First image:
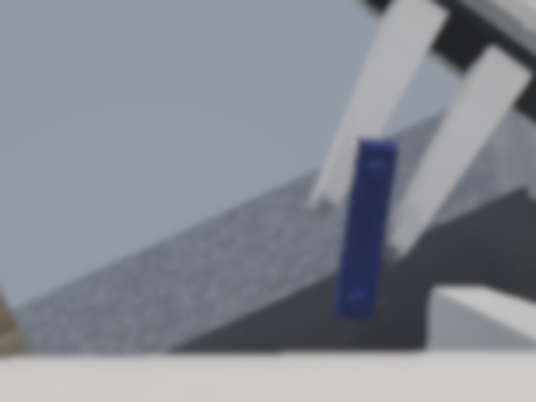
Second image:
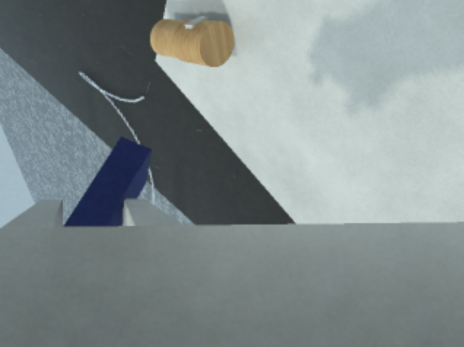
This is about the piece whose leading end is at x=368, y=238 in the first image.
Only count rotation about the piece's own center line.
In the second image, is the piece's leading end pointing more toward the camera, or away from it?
Away
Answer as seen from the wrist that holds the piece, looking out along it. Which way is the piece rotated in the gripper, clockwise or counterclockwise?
Clockwise
